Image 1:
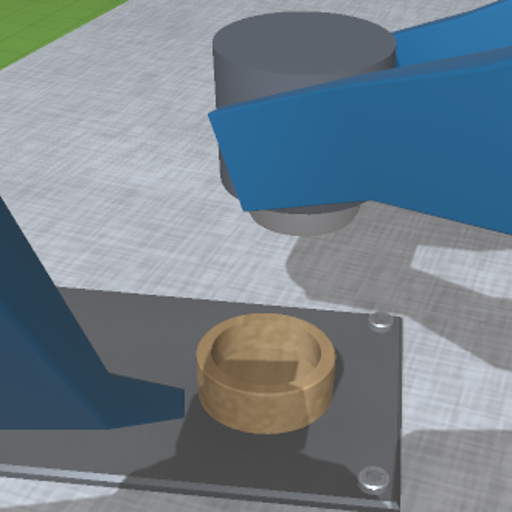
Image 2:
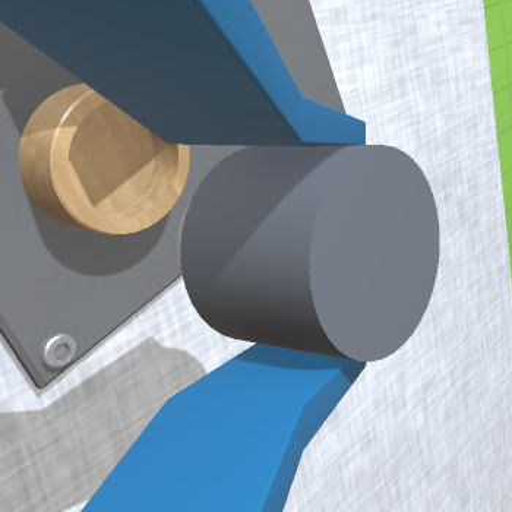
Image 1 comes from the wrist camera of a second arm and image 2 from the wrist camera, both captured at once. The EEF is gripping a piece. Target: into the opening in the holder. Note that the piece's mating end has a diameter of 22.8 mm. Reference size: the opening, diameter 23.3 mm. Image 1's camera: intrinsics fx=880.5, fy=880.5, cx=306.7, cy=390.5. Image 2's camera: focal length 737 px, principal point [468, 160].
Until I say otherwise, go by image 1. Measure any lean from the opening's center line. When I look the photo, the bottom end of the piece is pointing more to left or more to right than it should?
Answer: right
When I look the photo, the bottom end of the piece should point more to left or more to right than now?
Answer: left
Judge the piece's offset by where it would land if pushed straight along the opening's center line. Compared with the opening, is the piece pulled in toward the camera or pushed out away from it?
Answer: Pushed out
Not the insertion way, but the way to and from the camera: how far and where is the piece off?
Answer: 11 mm too far from the camera
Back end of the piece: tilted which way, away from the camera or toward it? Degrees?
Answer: Toward the camera, 2°
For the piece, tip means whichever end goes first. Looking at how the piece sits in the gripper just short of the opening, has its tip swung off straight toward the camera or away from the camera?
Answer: Its tip has swung 2° away from the camera.
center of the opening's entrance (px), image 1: [266, 350]
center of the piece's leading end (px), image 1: [303, 208]
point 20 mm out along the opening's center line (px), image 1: [267, 269]
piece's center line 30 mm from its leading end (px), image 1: [304, 59]
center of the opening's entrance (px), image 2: [127, 159]
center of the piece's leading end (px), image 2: [228, 239]
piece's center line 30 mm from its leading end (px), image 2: [365, 250]
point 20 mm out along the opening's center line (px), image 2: [196, 164]
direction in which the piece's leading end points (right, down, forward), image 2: [-0.87, 0.00, 0.50]
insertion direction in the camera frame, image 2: [-0.86, -0.05, 0.51]
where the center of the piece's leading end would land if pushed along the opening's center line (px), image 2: [129, 224]
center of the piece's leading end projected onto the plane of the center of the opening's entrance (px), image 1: [298, 322]
